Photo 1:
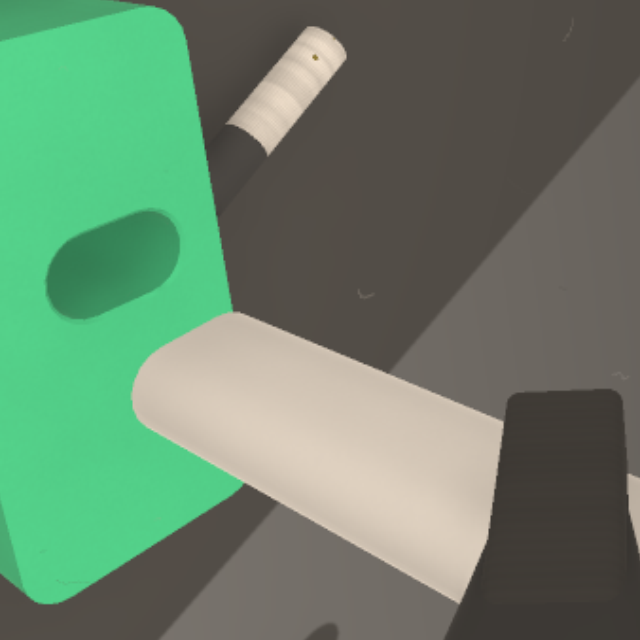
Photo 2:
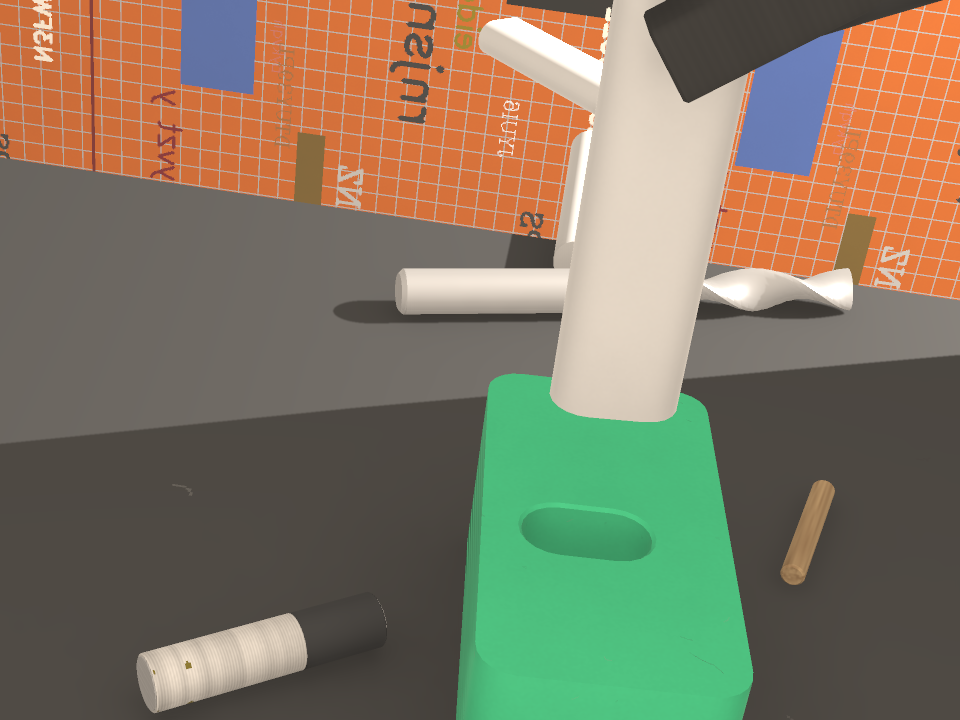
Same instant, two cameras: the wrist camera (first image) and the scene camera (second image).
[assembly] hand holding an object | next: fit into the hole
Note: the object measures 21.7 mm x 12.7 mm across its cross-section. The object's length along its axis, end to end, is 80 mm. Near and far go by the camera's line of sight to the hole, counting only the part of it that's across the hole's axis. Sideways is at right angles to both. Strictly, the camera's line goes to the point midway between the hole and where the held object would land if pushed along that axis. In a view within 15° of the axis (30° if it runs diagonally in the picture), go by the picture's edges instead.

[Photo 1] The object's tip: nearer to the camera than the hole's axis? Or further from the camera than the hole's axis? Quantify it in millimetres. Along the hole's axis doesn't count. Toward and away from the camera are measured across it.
further, 6.3 mm

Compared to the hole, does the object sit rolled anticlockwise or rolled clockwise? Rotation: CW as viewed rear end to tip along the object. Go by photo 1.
anticlockwise

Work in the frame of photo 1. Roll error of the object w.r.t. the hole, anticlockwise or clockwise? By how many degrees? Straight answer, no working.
anticlockwise, 3 degrees

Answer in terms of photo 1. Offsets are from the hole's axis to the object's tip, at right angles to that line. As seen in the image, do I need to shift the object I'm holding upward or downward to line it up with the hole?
upward

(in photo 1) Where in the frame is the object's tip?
(199, 369)

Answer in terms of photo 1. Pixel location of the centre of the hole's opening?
(118, 265)

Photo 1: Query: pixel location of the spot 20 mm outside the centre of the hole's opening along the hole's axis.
(196, 297)

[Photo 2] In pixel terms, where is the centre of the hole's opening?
(587, 531)

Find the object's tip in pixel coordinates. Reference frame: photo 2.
(613, 399)

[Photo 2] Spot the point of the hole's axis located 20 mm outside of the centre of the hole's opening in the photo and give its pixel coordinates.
(605, 433)

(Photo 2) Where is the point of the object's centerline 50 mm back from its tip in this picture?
(664, 124)

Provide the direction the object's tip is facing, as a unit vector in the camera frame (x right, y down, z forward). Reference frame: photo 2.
[-0.11, 0.85, 0.51]

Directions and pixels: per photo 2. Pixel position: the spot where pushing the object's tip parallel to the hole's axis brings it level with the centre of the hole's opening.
(595, 495)

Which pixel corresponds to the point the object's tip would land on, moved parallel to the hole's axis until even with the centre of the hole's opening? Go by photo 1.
(122, 332)

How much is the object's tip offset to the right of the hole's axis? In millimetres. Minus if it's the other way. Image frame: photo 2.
+0.2
